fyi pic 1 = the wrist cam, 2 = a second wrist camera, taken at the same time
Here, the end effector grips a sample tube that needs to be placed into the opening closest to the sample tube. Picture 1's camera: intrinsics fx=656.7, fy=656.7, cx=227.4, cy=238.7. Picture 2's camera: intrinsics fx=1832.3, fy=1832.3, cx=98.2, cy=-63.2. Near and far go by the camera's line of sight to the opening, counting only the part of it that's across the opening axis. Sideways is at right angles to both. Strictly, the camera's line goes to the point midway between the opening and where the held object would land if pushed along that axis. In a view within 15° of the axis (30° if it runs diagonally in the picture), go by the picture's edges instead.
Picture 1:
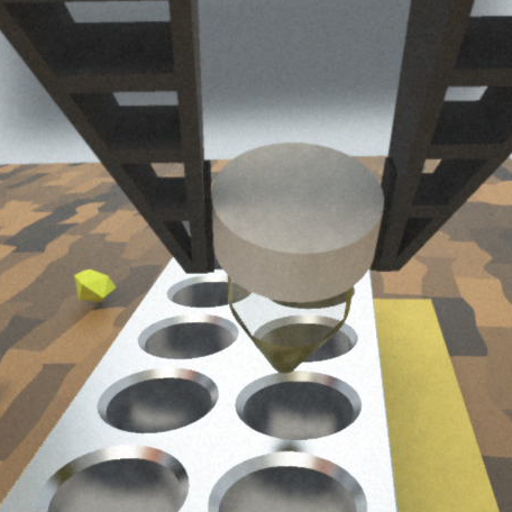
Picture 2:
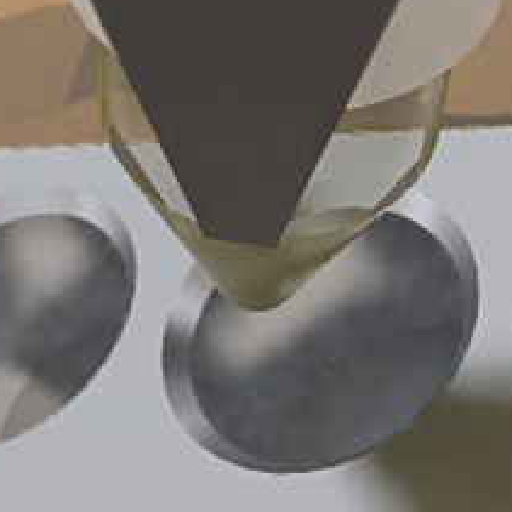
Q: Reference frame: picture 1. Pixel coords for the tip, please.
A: [284, 362]
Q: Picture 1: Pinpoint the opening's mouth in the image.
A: [297, 402]
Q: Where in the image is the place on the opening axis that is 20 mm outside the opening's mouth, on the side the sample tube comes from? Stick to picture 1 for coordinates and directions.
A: [295, 328]
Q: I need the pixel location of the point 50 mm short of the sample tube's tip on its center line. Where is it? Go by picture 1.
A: [296, 206]
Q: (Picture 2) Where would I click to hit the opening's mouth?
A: [314, 317]
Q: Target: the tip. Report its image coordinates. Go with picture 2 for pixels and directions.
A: [255, 280]
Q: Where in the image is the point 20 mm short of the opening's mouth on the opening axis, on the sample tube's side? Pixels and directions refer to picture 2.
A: [224, 190]
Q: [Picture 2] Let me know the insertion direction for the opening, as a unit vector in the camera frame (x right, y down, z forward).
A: [0.45, 0.66, 0.60]
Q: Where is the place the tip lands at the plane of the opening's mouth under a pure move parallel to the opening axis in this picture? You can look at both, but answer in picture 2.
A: [303, 345]
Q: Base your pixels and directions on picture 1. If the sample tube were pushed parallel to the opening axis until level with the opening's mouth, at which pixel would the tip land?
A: [285, 400]
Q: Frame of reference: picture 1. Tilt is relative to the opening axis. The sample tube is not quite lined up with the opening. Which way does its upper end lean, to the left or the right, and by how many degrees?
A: To the right, 4.2°
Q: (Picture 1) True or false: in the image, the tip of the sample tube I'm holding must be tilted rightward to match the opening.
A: True
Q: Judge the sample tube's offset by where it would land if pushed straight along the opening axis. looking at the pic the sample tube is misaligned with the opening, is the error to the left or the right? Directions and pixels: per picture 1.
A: to the left
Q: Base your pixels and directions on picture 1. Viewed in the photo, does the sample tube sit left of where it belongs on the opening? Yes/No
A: Yes
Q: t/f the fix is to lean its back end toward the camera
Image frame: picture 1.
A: false
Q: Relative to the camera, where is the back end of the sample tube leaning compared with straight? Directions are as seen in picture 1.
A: Toward the camera
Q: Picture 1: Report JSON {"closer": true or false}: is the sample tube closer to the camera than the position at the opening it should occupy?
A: {"closer": false}
